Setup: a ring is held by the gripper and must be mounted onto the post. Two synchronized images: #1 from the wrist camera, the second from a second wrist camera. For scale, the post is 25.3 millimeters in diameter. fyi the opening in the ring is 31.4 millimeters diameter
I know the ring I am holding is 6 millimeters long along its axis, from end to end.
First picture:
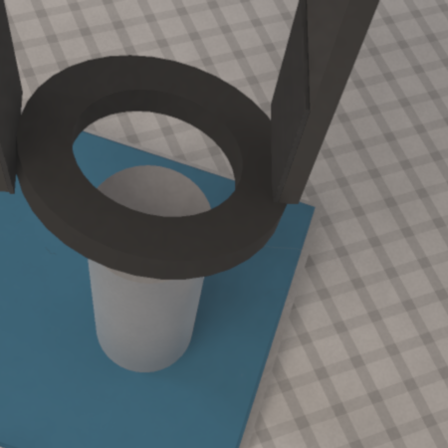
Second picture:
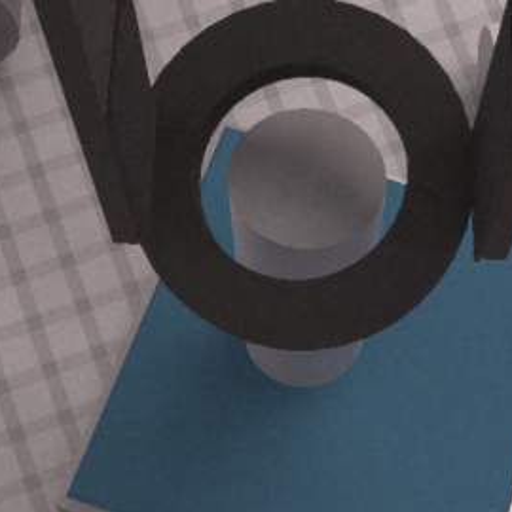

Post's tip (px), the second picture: (307, 177)
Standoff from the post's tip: 9.1 mm
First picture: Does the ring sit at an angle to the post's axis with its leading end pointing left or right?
Left
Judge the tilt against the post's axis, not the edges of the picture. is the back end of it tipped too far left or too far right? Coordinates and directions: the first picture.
right
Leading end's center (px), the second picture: (303, 181)
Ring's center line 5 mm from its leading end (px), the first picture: (158, 152)
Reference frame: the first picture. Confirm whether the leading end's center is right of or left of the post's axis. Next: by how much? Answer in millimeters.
Right, 0.3 mm
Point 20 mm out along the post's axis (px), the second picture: (308, 102)
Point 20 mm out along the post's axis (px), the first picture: (151, 172)
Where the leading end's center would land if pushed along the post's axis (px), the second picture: (303, 212)
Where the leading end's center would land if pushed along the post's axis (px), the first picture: (152, 194)
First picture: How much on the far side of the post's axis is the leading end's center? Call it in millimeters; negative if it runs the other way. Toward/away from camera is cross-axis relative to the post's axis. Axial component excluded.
6.3
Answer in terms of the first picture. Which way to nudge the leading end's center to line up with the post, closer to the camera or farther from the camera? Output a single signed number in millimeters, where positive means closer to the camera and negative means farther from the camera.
6.3
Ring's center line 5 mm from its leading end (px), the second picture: (298, 172)
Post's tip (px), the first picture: (149, 223)
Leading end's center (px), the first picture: (153, 171)
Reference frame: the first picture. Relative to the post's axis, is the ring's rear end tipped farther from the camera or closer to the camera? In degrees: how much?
Farther, 16°
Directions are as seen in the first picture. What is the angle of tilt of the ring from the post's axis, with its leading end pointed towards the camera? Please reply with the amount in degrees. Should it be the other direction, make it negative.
16
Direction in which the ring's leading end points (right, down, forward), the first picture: [-0.21, 0.52, 0.83]
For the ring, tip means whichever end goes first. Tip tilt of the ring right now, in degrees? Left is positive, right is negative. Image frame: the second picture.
-9°
